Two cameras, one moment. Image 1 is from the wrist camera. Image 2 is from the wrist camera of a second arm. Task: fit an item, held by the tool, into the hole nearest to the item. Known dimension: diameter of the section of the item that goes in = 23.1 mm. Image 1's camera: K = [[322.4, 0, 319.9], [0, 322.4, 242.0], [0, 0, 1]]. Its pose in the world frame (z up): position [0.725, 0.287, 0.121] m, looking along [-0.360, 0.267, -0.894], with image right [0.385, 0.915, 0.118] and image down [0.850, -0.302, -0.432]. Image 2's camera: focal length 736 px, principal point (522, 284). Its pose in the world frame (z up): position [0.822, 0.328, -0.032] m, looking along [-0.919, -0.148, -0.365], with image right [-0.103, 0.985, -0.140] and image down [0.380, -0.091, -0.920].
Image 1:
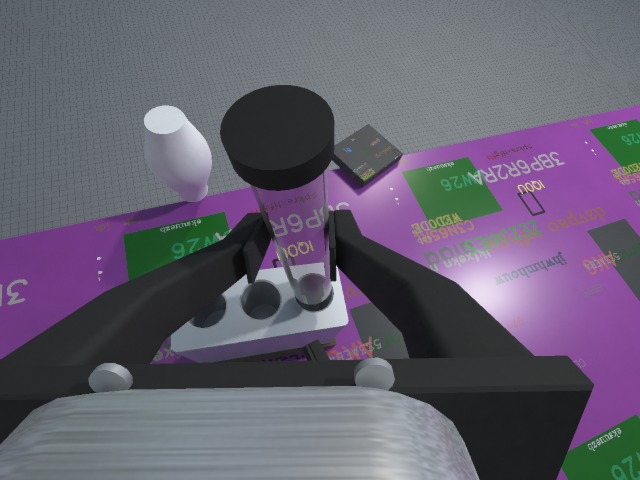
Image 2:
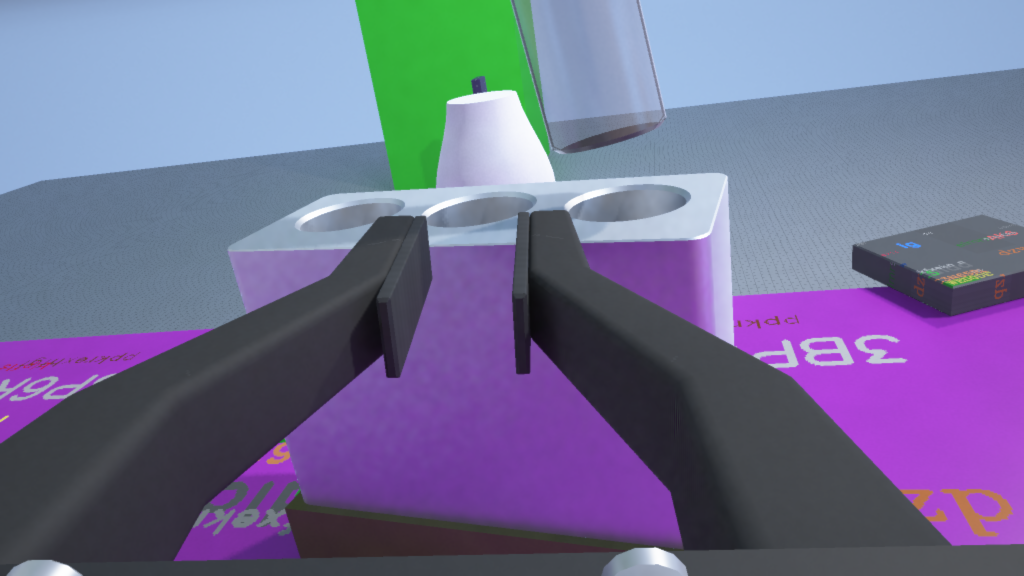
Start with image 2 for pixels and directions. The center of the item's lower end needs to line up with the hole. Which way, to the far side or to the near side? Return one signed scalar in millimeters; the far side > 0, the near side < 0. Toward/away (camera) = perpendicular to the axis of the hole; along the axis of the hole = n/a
-1
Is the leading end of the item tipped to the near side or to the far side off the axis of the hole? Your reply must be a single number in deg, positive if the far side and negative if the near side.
-3.7
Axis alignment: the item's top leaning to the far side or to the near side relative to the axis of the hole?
far side
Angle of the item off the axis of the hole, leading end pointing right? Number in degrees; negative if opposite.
+8.5
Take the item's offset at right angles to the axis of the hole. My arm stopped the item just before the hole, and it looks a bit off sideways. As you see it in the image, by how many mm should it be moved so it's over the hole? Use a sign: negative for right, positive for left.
-2 mm
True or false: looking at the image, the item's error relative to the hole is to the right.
False
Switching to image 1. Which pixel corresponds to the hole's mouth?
(313, 292)
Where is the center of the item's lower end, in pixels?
(312, 285)
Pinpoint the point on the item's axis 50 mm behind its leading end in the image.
(304, 250)
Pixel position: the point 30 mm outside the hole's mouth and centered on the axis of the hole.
(319, 276)
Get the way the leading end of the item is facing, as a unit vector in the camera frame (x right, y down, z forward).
[0.04, 0.44, 0.90]
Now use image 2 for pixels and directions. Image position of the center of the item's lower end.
(609, 137)
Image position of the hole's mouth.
(626, 201)
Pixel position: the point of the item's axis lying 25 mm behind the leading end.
(576, 7)
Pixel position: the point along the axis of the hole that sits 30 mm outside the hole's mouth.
(611, 47)
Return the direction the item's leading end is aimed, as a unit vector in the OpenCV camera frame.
[0.28, 0.92, 0.28]
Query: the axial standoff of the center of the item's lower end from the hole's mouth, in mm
13 mm
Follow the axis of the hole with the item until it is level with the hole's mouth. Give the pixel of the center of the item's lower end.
(615, 201)
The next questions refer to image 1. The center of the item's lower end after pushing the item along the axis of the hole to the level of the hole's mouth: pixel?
(310, 292)
